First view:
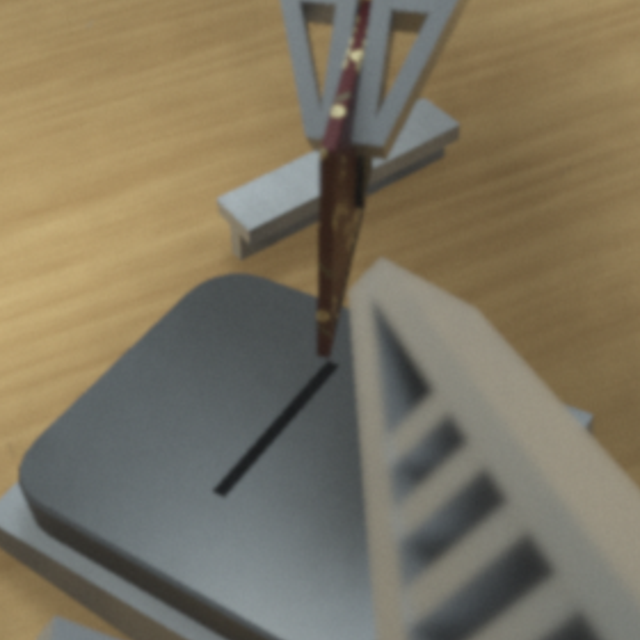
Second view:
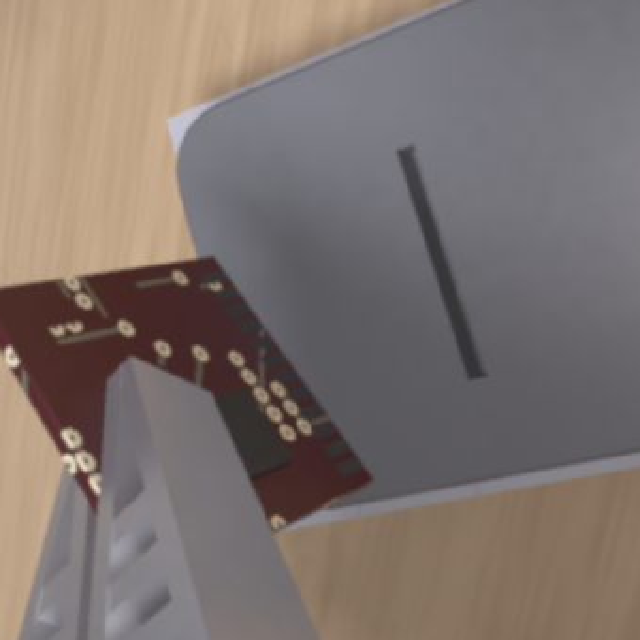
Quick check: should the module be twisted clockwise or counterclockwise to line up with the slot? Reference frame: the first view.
clockwise

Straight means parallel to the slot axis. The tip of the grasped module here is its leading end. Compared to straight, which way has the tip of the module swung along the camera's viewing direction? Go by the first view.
Away from the camera

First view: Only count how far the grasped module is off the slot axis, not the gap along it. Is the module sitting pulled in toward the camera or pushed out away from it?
Pulled in toward the camera, 1.7 mm.

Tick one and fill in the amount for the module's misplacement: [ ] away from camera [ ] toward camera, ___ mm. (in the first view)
Toward camera, 1.7 mm

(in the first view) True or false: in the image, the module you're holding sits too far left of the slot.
False

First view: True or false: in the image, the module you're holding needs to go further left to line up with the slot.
True

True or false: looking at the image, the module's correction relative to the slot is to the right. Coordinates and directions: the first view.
False

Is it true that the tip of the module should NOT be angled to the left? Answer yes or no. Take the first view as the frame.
yes
